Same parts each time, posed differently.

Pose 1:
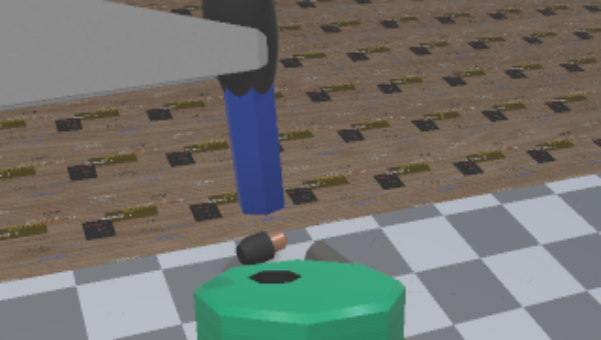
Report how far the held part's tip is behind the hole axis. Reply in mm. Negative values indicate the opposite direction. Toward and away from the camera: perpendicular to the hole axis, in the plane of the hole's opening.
0
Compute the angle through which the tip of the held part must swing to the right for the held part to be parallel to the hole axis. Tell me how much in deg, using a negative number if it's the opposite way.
-4
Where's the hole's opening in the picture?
[275, 276]

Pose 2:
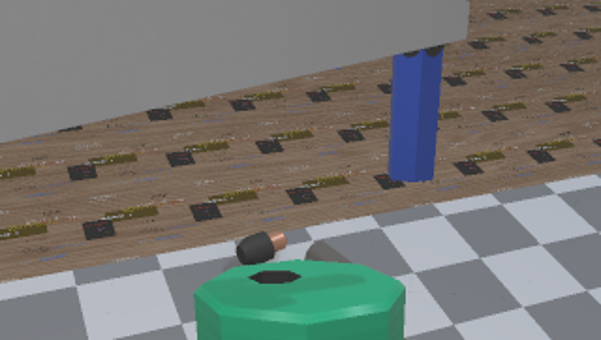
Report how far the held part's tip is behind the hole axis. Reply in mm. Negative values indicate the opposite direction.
3
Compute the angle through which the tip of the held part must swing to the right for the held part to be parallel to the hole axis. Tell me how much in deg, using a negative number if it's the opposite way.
1
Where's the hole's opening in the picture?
[275, 276]

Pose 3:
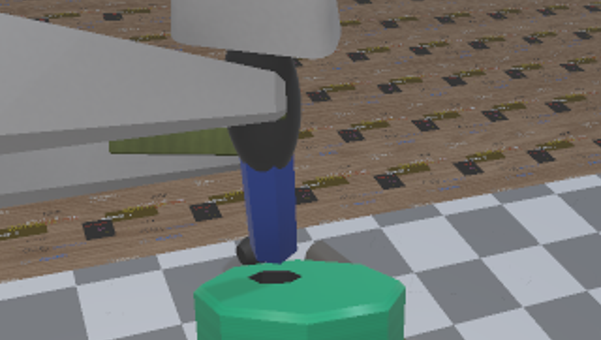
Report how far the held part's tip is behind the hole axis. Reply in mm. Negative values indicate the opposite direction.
-2
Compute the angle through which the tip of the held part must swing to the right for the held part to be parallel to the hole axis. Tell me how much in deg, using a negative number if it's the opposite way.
-2
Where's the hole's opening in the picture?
[275, 276]

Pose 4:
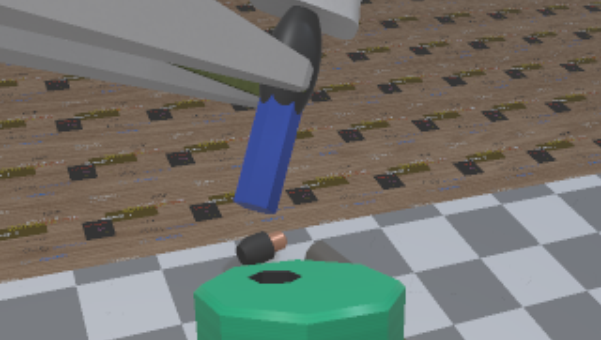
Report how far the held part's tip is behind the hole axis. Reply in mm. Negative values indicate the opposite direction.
13
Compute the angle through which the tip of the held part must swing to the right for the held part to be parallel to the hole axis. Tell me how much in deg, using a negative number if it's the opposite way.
17
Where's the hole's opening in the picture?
[275, 276]

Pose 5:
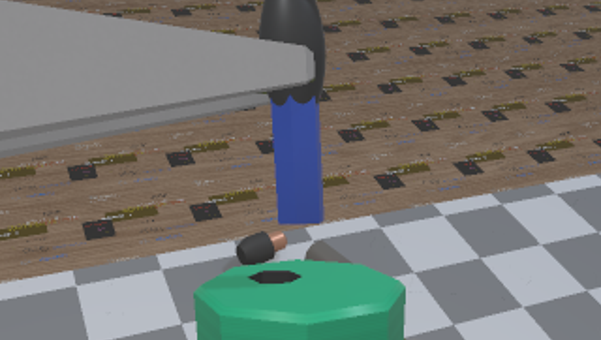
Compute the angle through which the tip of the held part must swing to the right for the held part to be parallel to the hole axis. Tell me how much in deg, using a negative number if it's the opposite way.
-2
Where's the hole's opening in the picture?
[275, 276]

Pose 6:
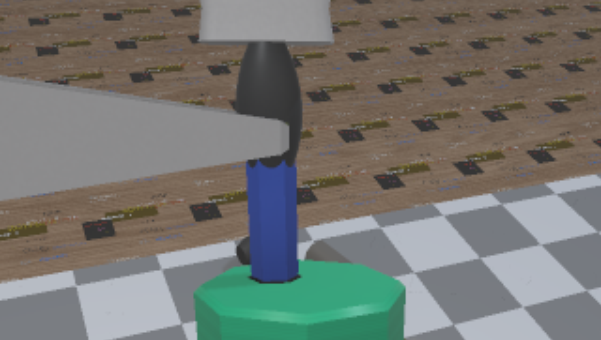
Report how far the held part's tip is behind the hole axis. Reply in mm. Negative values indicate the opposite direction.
0
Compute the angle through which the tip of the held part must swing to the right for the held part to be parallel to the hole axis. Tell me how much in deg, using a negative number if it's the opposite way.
0
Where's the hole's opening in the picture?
[275, 276]

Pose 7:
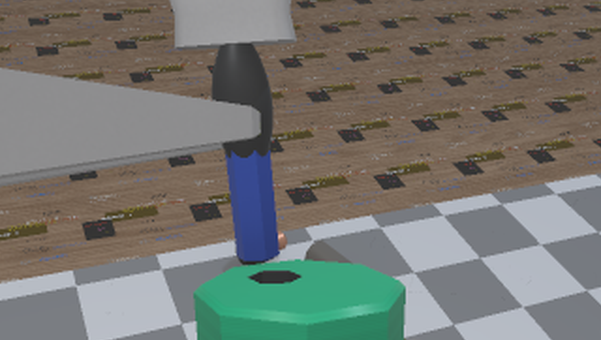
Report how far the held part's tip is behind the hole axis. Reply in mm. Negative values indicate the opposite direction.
13
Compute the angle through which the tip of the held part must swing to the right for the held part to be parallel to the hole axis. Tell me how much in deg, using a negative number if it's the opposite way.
-3
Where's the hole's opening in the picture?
[275, 276]

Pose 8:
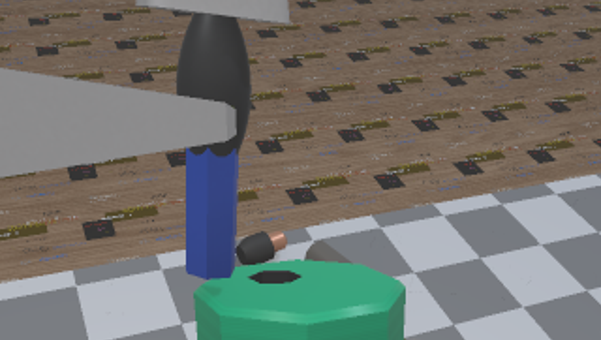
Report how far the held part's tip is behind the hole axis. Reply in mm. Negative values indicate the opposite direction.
-7
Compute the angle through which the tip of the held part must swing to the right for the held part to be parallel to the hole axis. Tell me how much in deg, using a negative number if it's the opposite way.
5
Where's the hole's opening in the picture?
[275, 276]
